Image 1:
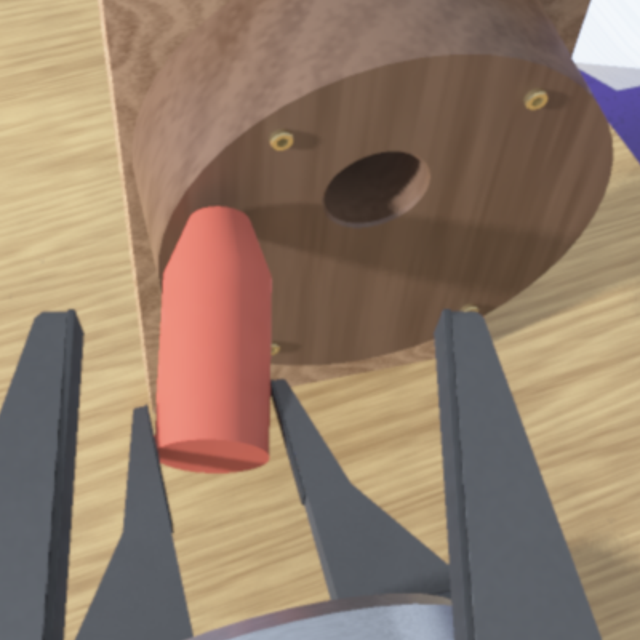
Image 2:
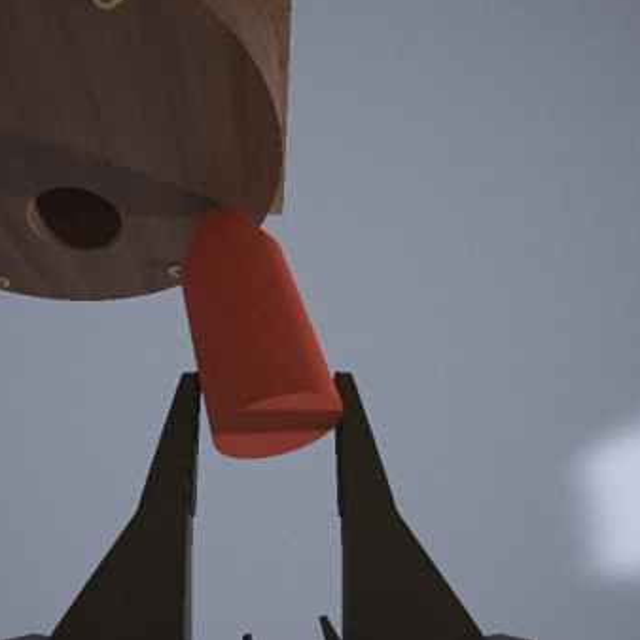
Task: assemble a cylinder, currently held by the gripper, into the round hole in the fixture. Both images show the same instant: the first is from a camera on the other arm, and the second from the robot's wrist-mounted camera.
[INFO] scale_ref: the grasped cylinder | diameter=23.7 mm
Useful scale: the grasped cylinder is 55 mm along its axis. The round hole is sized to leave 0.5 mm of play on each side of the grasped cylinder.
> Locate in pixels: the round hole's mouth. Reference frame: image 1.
[376, 190]

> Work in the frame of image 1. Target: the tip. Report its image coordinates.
[219, 222]

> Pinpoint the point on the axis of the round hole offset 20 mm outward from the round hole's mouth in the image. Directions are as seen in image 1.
[402, 257]

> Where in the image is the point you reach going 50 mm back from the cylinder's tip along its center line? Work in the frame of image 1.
[212, 434]

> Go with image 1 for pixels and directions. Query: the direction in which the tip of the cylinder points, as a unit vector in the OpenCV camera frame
[0.02, -0.91, 0.40]

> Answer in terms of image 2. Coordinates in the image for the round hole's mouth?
[74, 221]

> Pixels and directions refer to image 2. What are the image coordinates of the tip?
[220, 229]

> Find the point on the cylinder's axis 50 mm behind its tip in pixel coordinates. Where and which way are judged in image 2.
[272, 405]

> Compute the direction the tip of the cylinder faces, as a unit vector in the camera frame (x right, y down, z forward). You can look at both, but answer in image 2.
[-0.24, -0.82, 0.52]

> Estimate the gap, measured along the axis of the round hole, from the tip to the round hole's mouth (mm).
3 mm

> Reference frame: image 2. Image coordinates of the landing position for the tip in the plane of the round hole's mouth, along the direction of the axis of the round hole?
[221, 219]

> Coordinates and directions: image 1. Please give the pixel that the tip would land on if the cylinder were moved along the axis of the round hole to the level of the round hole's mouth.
[216, 210]

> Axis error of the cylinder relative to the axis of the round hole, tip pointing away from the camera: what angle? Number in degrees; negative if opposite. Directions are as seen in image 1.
-7

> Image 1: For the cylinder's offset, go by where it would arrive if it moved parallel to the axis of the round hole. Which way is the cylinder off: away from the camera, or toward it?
toward

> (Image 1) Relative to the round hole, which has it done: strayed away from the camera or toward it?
toward

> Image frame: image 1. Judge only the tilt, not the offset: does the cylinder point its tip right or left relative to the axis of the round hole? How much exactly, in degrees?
Right, 16°

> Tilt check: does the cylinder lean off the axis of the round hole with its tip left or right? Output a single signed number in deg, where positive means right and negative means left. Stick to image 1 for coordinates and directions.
16
